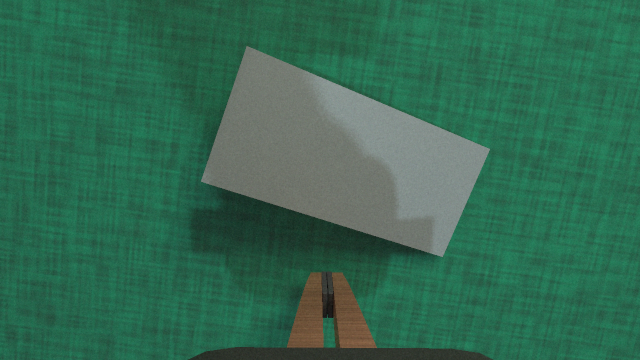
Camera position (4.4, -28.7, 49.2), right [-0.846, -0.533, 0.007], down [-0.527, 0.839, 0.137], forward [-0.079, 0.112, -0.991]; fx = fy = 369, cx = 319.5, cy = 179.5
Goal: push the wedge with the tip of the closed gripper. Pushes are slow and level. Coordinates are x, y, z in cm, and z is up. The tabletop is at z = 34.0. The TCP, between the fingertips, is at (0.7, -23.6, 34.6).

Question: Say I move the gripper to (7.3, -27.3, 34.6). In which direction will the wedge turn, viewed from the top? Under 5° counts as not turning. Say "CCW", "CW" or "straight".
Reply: CW

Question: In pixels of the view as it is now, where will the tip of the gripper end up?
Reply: (234, 120)

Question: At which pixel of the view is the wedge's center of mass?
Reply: (323, 150)
